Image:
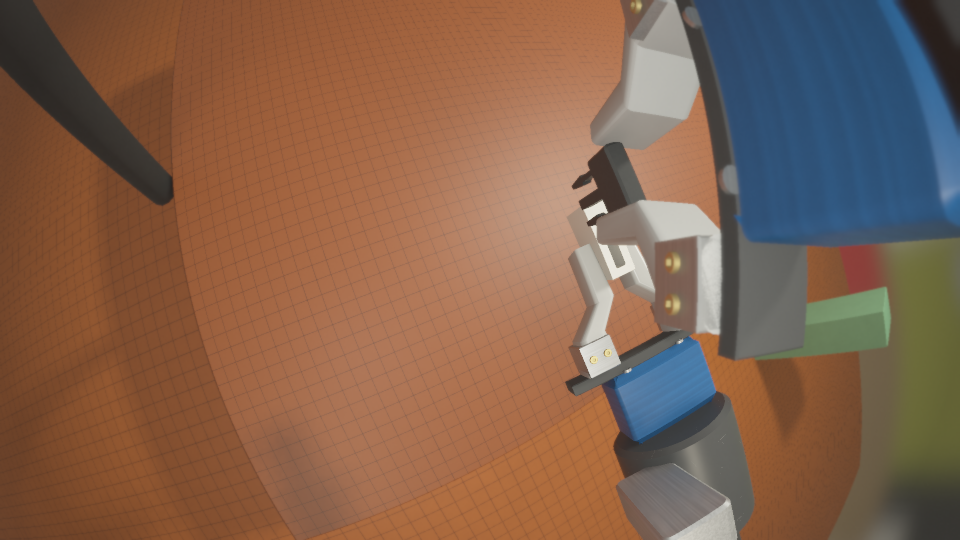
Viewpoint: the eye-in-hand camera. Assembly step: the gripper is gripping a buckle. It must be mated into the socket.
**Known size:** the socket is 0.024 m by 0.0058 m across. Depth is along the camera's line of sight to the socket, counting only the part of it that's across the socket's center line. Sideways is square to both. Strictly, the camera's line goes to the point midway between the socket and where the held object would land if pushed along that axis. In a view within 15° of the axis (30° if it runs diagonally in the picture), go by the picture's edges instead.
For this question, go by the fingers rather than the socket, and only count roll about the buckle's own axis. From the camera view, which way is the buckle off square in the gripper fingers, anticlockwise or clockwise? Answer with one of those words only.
anticlockwise
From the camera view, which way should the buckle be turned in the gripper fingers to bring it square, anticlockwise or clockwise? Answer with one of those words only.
clockwise
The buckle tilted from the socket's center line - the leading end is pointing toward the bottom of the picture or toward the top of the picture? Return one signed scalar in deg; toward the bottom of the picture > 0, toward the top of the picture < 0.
-2
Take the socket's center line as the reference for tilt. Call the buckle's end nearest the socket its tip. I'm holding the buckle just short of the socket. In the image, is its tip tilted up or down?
Up
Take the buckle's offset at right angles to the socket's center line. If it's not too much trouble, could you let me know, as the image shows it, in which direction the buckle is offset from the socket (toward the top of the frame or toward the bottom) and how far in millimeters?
Toward the top of the frame, 24 mm
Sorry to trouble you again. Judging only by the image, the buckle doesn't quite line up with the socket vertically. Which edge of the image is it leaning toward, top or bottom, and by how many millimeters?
Top, 24 mm
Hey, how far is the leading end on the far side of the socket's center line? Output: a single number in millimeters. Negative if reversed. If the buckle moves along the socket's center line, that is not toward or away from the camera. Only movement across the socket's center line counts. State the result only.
-9
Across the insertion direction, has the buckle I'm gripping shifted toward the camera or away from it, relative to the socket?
It has shifted toward the camera.
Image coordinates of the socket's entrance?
[612, 244]
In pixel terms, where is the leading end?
[584, 204]
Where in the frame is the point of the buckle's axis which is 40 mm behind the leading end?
[618, 183]
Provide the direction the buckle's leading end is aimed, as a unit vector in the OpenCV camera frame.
[-0.03, 0.01, 1.00]
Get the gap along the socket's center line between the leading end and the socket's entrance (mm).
11 mm
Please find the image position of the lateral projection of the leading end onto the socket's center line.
[620, 242]
